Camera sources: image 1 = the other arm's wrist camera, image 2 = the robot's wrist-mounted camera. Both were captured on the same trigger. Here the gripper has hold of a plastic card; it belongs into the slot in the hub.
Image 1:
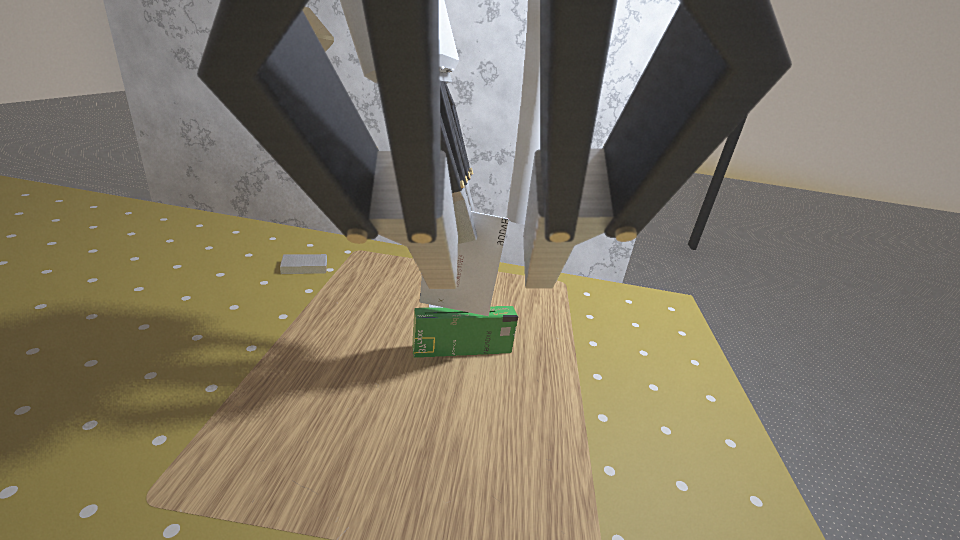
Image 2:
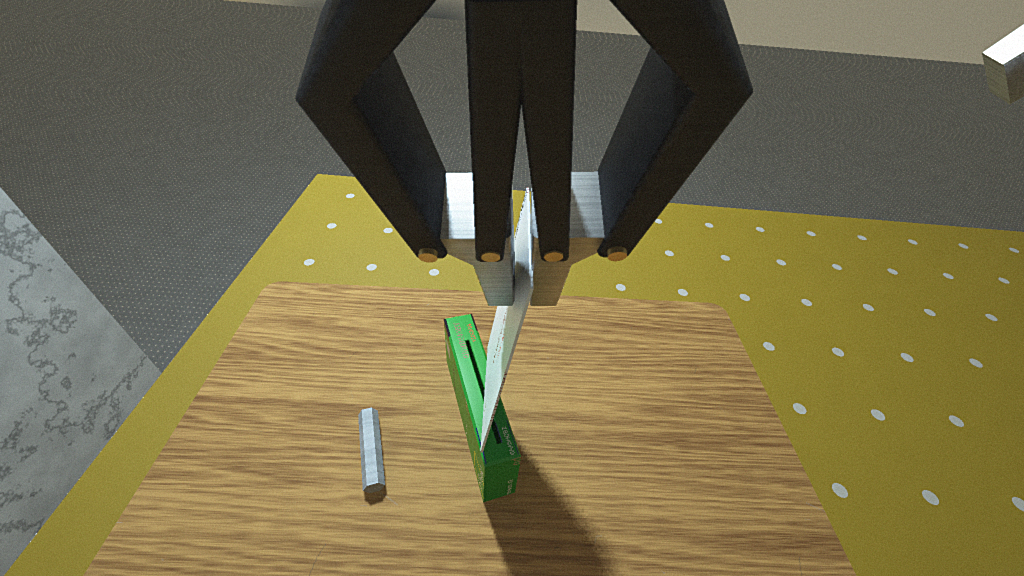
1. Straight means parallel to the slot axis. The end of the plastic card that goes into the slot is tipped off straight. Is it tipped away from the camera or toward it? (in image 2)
toward

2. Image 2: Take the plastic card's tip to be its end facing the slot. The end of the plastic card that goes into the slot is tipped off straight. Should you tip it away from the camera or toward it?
away

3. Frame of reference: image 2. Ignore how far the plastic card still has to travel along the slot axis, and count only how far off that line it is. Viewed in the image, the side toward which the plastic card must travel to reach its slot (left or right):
Left

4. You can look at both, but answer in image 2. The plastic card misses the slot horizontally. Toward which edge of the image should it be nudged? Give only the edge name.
left

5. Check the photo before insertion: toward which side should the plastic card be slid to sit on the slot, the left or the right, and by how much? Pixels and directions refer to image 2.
The left, 1.7 mm

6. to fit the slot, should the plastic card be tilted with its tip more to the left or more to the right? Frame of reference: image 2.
right

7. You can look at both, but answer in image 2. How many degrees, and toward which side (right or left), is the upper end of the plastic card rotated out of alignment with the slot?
8° to the right

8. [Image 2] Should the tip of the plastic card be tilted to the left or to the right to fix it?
The tip should be tilted to the right.

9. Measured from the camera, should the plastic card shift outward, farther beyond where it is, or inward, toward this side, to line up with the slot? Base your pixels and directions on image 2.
Outward

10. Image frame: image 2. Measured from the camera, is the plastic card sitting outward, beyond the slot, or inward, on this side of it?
Inward

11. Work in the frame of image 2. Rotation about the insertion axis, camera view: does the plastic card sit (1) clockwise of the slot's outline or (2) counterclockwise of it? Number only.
1
